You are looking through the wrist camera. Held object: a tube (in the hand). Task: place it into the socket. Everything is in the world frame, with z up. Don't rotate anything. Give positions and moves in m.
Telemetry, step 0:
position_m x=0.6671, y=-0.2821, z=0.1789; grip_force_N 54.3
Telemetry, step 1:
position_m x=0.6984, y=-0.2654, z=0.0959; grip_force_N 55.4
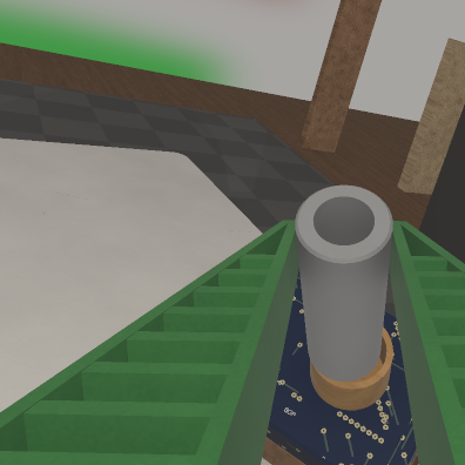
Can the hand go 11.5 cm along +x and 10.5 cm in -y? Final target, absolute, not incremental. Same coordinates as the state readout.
x=0.8134, y=-0.3704, z=0.0959
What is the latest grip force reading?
55.4 N
